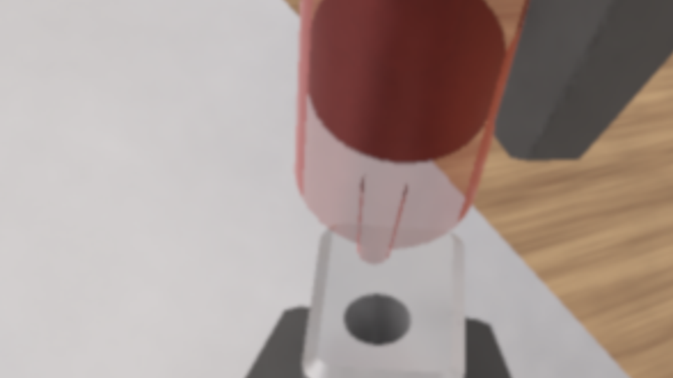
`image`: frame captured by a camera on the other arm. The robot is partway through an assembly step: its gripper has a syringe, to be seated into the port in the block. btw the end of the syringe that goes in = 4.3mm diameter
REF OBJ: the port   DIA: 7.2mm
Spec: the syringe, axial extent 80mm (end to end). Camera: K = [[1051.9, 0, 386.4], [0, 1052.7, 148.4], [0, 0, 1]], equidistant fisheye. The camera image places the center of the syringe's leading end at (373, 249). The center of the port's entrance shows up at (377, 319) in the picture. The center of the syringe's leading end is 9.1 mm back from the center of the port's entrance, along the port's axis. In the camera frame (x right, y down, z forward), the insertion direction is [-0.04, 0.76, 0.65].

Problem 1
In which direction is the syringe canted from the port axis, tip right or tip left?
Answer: left
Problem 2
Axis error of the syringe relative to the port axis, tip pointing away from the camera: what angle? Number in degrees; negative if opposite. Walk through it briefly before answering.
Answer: If it were straight, the syringe would be seen about 44° from end-on
It's seen about 29° from end-on
Its tail end leans 44 - 29 = 15° towards the camera, so its tip points away from the camera
=> 15
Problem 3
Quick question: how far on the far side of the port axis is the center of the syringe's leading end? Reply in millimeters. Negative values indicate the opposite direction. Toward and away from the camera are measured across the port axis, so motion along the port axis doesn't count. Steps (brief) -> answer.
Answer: Tip at (373, 249), port at (377, 319)
Gap along the axis ≈ 9.1 mm
Pushed straight in, it lands at (370, 308)
Its miss has a component of 10.7 px away from the camera
Scale that way ≈ 7.15 px/mm
Offset = 10.7 / 7.15 = 1.5 mm
=> 1.5
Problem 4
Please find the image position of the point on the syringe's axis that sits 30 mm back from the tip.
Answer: (404, 60)
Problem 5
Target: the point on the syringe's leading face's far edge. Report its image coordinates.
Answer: (374, 234)
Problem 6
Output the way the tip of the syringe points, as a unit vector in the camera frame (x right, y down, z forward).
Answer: [-0.09, 0.56, 0.82]
